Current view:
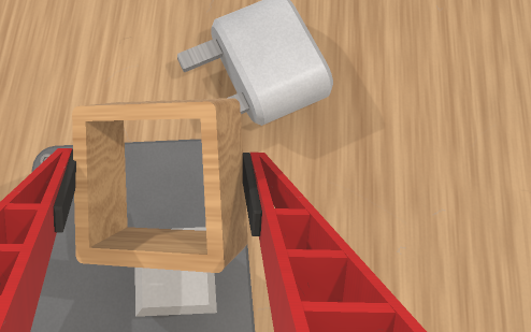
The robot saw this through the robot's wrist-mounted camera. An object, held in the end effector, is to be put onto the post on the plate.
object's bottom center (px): (176,171)
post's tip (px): (174,270)
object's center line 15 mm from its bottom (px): (147,183)
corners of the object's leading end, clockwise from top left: (110,102), (240,97), (248,248), (115,240)

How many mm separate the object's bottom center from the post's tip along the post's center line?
Can't tell exactly from nearly end-on: roughly 38 to 56 mm. A look from the side would settle it.
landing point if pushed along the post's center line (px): (179,198)
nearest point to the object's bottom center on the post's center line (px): (168,263)

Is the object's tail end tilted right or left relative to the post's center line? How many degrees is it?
left, 20 degrees

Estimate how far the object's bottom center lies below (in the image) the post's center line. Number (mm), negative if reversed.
-18.3

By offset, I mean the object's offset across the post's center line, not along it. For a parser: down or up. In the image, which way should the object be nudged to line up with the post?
down

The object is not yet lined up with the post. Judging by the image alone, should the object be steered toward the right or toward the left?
Toward the left

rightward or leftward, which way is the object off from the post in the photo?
rightward

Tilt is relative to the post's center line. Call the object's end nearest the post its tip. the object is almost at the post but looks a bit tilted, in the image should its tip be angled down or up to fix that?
its tip should be angled down.

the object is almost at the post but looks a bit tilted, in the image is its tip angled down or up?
its tip is angled up.

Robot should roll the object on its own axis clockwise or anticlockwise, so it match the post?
anticlockwise
